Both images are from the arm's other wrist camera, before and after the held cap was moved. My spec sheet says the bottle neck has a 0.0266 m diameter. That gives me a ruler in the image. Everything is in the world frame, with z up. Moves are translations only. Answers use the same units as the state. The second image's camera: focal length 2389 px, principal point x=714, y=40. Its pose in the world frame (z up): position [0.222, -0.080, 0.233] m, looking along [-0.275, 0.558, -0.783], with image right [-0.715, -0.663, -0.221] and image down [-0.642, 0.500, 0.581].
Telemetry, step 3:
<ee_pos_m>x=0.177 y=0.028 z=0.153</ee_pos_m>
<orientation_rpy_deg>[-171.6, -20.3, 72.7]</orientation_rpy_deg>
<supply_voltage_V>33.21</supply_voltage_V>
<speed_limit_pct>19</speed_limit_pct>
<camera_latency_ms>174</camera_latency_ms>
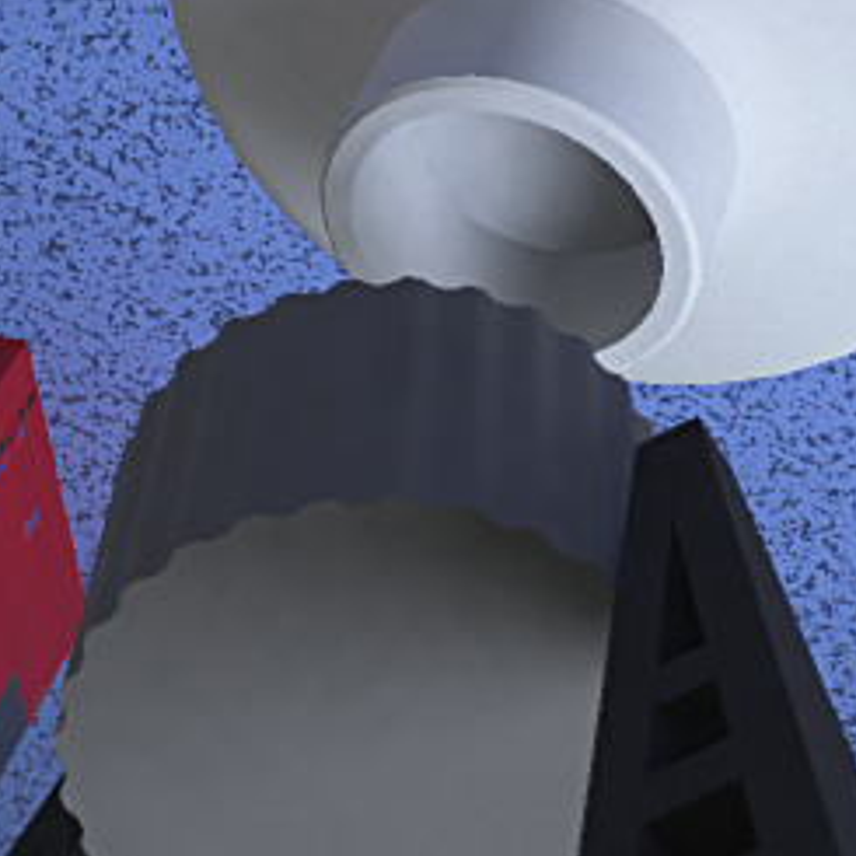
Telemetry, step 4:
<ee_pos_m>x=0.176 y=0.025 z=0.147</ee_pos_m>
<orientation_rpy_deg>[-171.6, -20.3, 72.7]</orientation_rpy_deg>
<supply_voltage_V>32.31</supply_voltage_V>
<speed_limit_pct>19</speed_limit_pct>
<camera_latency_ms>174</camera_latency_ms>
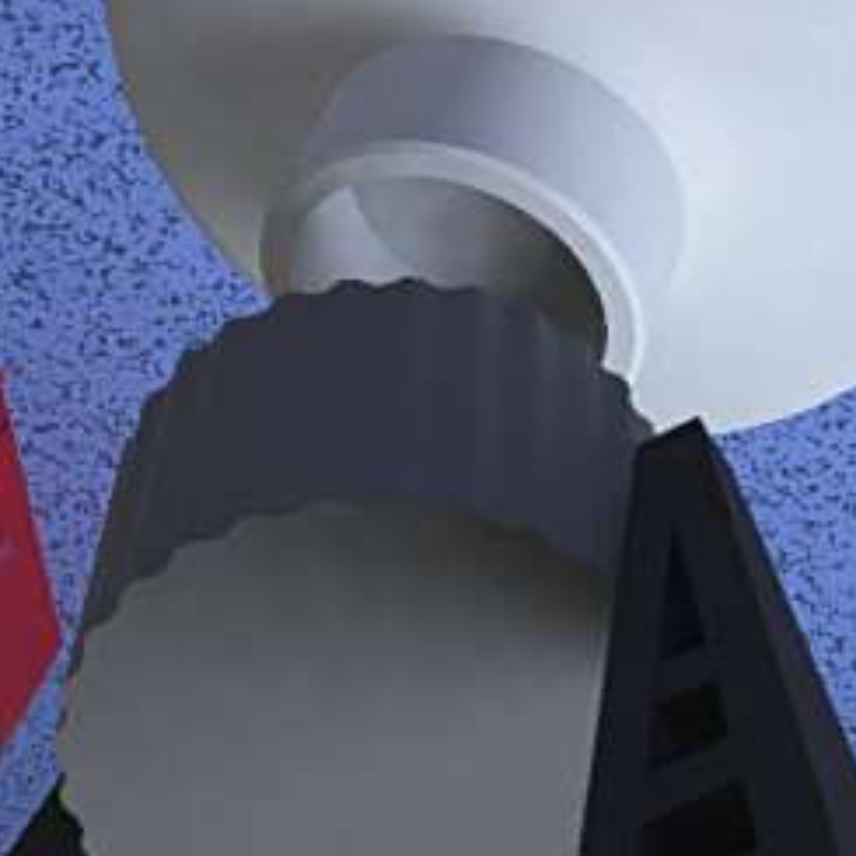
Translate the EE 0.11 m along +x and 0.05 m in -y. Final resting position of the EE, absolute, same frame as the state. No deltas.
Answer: x=0.286 y=-0.025 z=0.147
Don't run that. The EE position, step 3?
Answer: x=0.177 y=0.028 z=0.153
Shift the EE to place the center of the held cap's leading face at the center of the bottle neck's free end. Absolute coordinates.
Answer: x=0.178 y=0.027 z=0.129
